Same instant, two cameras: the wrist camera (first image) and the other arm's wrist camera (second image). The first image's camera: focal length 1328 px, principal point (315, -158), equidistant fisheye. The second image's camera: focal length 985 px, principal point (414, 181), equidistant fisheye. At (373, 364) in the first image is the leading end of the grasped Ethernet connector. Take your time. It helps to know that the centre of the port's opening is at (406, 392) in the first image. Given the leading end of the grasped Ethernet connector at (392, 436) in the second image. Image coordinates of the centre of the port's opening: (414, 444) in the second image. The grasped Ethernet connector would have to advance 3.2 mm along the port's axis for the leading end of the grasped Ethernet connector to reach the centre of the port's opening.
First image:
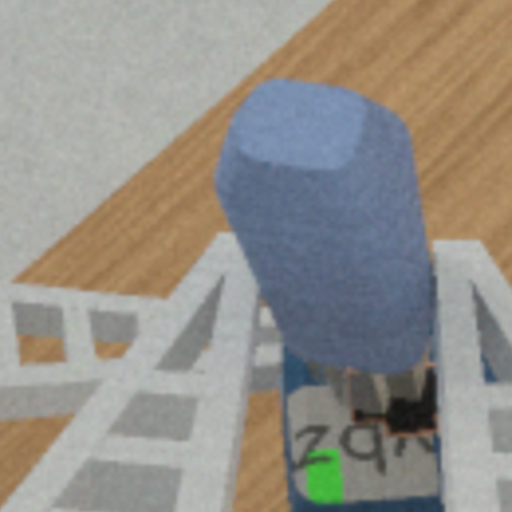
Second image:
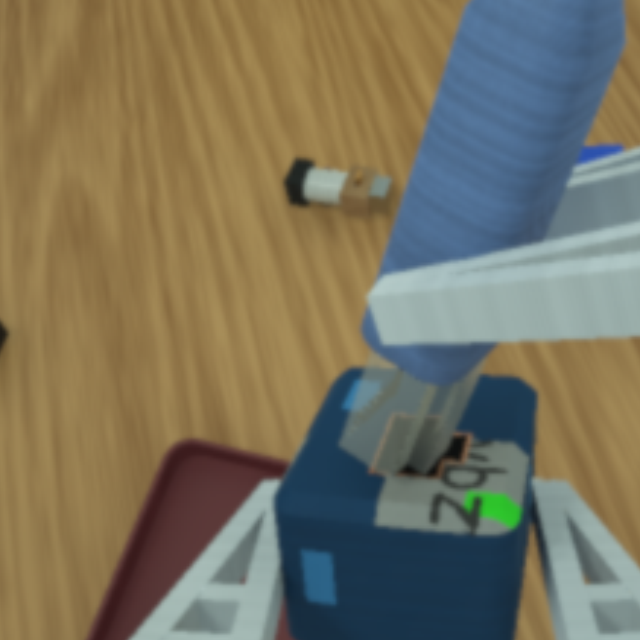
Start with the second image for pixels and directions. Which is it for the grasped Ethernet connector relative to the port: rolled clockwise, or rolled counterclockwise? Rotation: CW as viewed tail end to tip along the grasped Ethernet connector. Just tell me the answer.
clockwise
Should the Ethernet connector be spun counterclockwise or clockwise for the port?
Counterclockwise
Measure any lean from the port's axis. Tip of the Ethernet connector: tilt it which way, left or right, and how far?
16° to the right
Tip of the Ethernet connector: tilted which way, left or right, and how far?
16° to the left
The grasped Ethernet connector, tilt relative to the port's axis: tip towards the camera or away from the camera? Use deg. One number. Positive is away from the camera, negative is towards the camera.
14
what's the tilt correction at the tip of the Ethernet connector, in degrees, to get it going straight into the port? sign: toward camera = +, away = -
+14°
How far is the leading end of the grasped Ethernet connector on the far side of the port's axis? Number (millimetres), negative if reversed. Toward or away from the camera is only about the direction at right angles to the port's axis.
-3.1
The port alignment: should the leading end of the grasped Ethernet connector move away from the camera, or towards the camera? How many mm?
away, 3.1 mm
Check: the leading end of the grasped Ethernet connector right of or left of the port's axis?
left
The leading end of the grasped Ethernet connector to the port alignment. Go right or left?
right
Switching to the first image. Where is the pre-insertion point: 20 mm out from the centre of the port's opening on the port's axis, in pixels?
(417, 271)
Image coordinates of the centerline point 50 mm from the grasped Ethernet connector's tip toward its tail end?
(310, 156)
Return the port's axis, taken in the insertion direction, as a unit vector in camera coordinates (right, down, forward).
[-0.01, 0.88, 0.48]
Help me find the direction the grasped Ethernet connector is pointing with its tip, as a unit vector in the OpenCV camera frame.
[0.13, 0.65, 0.74]
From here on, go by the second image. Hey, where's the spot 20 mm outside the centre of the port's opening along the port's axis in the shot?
(411, 282)
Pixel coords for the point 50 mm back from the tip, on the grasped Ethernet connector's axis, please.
(551, 14)
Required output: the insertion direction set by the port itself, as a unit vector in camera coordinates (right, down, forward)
[0.02, 0.95, 0.30]
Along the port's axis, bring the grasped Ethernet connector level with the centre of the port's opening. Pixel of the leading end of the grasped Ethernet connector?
(393, 460)
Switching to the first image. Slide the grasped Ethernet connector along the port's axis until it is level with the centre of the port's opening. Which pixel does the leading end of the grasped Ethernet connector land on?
(372, 382)
